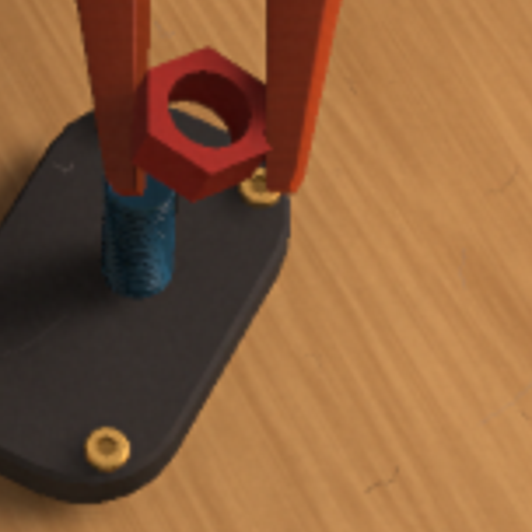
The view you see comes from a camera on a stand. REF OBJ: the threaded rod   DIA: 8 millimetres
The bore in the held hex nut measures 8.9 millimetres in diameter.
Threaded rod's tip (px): (140, 178)
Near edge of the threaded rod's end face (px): (139, 210)
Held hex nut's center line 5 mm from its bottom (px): (204, 117)
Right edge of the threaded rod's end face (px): (177, 180)
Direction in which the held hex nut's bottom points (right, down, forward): [-0.22, 0.52, 0.83]
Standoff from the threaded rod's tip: 9.1 mm
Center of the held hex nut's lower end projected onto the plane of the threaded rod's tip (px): (187, 184)
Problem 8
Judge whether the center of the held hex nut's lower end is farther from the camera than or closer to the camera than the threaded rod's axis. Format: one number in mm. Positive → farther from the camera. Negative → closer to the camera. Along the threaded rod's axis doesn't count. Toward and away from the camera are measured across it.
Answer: -0.3
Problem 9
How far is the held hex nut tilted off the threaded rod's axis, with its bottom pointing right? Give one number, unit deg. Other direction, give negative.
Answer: -15
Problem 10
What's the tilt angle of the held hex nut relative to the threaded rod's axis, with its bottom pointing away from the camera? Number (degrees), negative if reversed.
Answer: 1
